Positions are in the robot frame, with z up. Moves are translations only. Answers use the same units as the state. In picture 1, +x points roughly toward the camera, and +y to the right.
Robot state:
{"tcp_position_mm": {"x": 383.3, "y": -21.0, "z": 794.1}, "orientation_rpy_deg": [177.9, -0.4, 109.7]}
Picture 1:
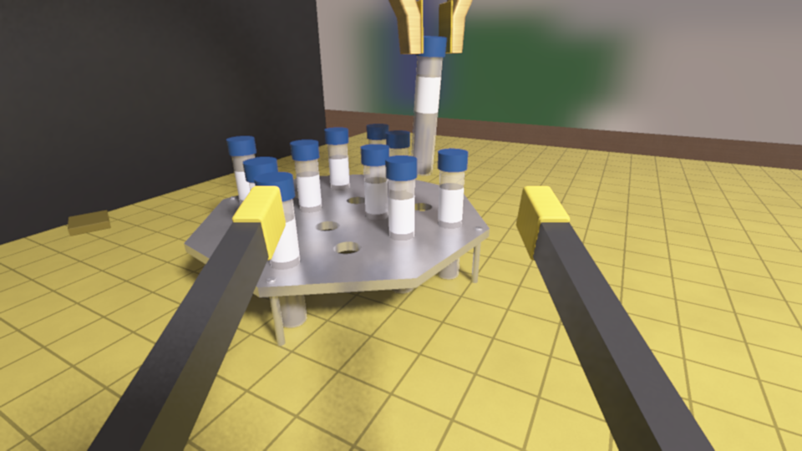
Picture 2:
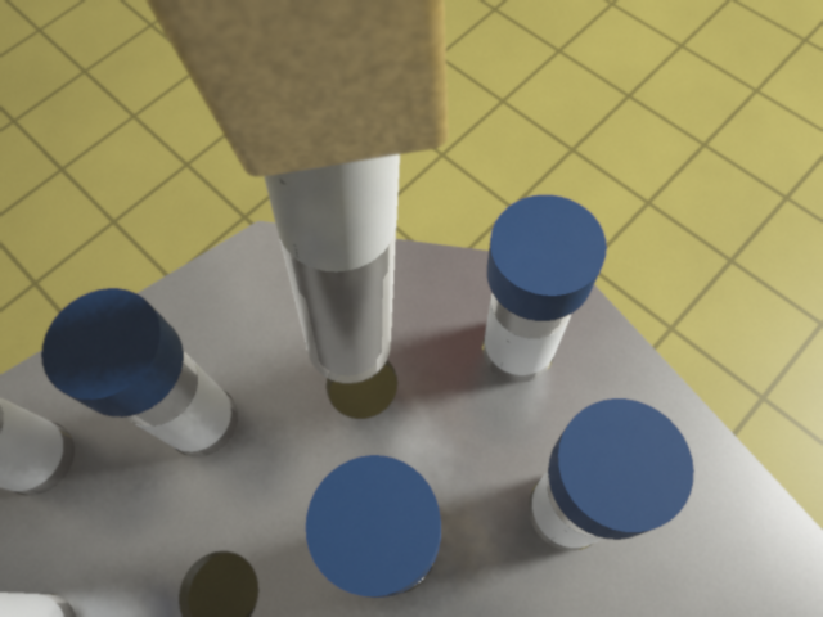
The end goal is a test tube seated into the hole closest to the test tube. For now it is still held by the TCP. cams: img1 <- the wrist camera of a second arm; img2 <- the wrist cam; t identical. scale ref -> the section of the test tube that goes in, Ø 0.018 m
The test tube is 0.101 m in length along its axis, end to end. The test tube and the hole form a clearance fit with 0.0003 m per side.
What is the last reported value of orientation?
[177.9, -0.4, 109.7]
